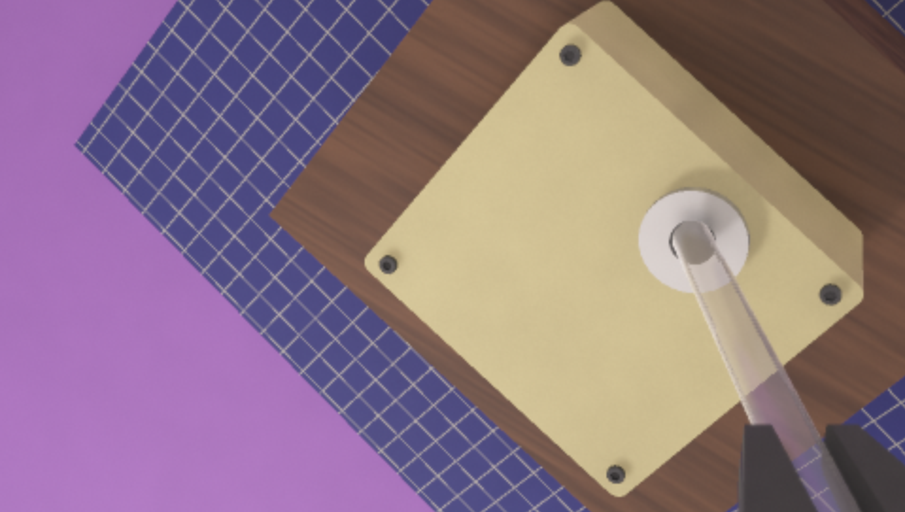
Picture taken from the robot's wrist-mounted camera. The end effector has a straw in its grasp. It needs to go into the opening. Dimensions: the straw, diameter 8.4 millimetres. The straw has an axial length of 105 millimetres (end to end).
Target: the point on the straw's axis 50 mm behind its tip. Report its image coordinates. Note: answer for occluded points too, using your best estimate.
(746, 351)
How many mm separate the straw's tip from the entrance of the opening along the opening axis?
2.9 mm
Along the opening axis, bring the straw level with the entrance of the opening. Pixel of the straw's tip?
(693, 234)
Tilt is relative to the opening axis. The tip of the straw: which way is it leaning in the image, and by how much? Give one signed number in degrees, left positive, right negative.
18°
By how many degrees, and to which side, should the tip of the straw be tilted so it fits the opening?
18° to the right
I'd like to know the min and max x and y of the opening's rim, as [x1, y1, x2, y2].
[669, 220, 716, 264]
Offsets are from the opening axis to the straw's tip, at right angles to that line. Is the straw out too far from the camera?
No
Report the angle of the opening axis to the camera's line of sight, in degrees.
21°
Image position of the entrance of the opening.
(692, 242)
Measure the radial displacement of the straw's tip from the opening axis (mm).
2.0 mm
